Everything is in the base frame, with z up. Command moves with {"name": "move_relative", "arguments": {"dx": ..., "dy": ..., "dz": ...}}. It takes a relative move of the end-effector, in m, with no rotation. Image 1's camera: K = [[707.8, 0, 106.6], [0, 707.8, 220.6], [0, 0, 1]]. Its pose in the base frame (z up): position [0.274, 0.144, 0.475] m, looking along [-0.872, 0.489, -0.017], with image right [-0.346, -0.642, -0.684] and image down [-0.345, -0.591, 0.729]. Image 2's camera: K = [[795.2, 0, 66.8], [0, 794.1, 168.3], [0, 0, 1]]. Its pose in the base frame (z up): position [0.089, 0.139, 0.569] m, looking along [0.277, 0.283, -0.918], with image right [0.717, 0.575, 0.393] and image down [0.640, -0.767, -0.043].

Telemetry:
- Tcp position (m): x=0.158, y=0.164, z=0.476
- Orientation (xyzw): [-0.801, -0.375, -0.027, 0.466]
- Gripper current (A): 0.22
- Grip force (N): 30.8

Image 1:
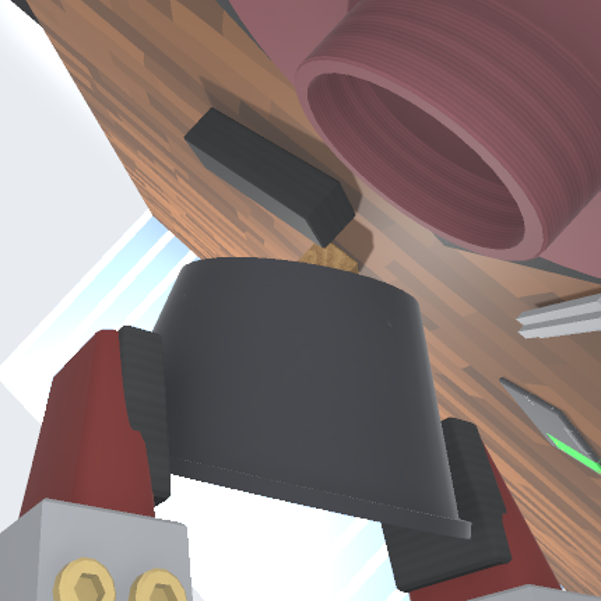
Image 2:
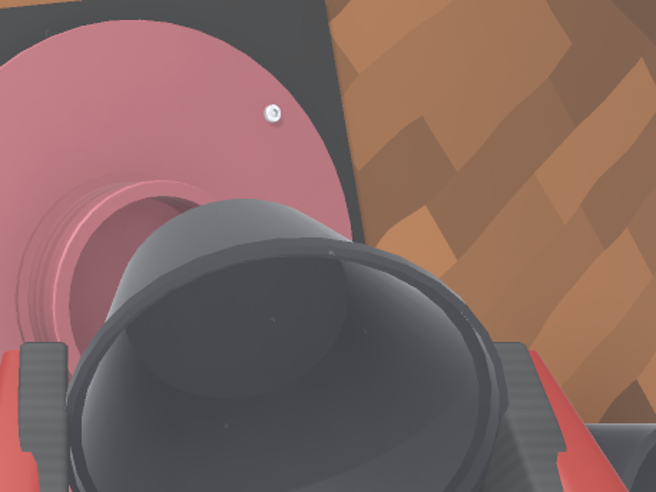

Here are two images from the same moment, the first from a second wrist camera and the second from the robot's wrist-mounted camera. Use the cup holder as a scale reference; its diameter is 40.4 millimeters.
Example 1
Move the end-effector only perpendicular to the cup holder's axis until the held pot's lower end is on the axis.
{"name": "move_relative", "arguments": {"dx": 0.004, "dy": 0.000, "dz": 0.000}}
